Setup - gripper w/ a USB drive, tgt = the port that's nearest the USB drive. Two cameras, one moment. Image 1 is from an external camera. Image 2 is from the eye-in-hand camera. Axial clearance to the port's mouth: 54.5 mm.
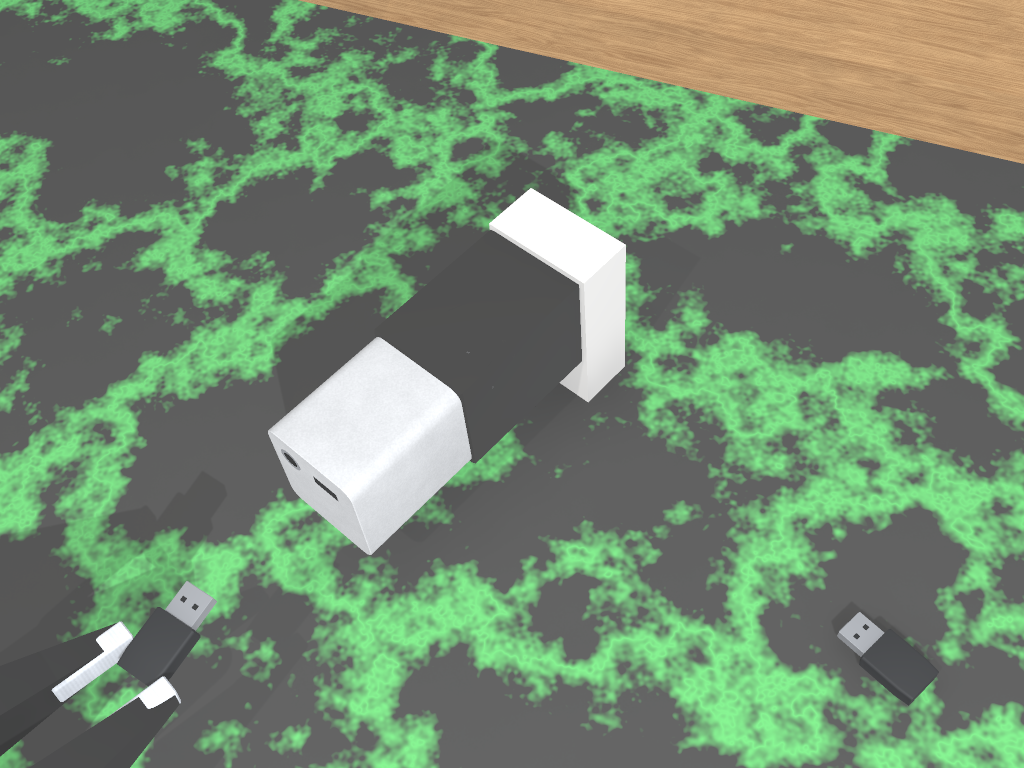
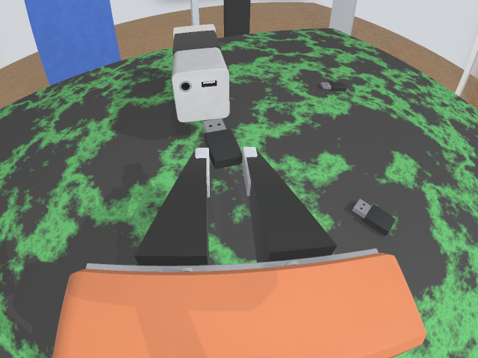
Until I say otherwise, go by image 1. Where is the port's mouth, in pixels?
(325, 488)
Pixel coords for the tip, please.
(202, 590)
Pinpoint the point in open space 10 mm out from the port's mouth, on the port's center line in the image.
(305, 507)
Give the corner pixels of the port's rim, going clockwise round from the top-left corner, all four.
(312, 475), (336, 495), (338, 501), (315, 482)
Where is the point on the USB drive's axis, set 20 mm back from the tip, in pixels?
(164, 640)
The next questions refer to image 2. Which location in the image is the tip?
(212, 121)
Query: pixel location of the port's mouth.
(209, 83)
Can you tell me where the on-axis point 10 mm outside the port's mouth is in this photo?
(210, 89)
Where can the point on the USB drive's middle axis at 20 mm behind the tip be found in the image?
(221, 144)
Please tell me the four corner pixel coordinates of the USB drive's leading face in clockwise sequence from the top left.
(203, 120), (221, 117), (221, 123), (203, 126)
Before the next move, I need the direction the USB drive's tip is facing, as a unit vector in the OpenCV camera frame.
[-0.32, -0.78, 0.53]
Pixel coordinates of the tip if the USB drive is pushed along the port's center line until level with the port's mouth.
(205, 84)
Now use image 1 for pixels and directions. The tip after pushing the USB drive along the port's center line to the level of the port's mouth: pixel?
(320, 484)
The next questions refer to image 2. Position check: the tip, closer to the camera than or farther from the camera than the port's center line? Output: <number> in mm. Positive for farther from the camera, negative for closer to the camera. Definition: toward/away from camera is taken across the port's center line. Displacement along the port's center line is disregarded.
0
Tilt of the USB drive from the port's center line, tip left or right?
left
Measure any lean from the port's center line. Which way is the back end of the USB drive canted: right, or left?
It's canted right.
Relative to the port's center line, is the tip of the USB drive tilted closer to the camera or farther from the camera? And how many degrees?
9 deg closer
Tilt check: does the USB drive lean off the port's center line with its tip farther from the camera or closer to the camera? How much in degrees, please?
9 deg closer
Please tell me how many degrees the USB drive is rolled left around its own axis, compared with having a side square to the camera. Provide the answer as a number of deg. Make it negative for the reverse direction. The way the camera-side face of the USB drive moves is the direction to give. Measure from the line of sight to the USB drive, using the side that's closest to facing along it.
-17
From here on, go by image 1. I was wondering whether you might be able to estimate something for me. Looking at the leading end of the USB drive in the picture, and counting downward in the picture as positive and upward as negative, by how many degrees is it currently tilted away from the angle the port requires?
-12°
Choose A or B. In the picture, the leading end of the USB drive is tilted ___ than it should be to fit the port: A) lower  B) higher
B
